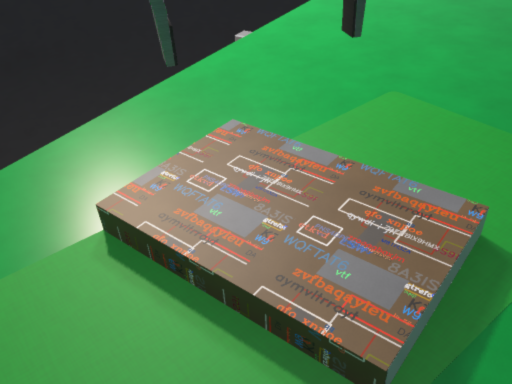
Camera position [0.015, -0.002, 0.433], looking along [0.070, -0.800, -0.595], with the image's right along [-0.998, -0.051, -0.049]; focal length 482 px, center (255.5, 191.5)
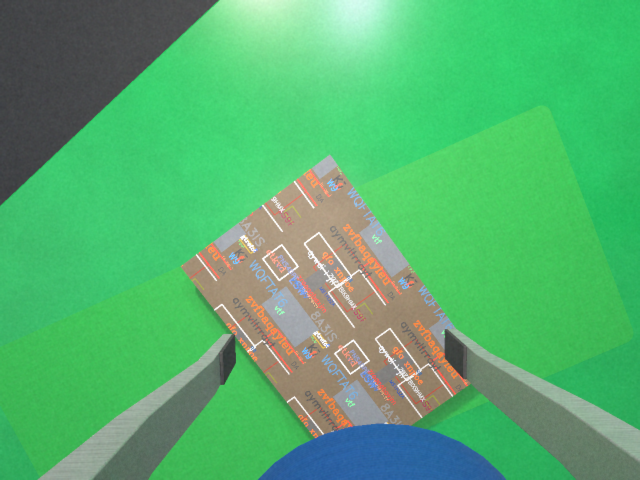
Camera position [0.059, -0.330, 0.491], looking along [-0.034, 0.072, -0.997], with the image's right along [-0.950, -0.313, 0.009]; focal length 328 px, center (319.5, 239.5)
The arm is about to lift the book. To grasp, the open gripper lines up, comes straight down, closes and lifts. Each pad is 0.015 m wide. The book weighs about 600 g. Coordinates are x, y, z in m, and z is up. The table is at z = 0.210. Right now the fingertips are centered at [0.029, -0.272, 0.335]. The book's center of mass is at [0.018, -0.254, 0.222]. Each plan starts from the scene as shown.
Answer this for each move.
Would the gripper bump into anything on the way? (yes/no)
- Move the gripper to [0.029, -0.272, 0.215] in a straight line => yes
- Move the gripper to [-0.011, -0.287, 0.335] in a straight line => no
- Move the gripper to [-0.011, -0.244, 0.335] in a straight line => no
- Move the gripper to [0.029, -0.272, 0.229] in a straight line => yes
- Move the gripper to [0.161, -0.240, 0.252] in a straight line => no
